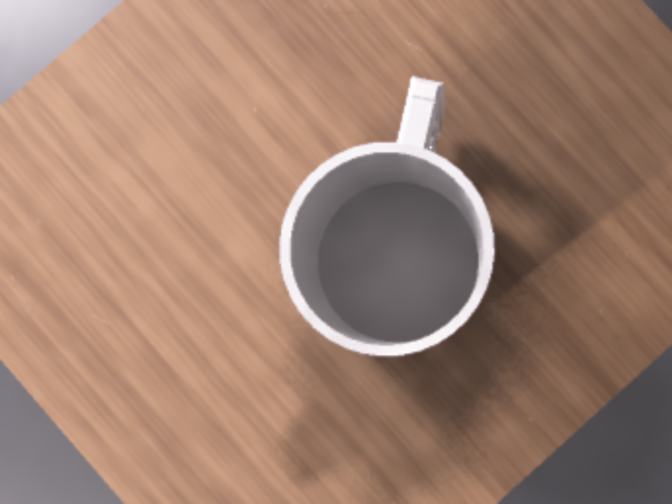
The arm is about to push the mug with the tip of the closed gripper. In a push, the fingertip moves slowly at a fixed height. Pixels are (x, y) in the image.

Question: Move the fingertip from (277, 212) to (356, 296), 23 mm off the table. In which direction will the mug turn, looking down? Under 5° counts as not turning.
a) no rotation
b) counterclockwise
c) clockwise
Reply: b
